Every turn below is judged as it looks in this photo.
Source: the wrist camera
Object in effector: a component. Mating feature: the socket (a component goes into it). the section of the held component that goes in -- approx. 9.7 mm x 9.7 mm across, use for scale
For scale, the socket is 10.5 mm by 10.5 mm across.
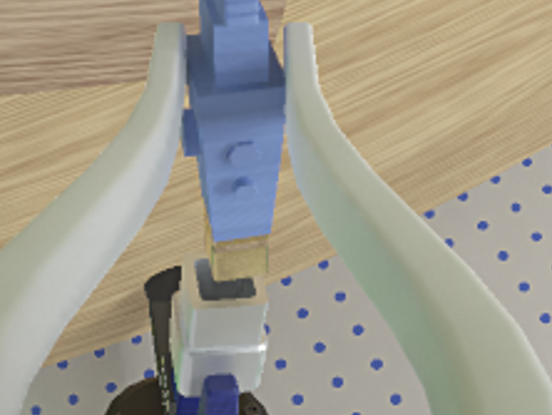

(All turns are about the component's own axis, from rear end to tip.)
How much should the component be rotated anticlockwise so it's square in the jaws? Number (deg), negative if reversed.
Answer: -12
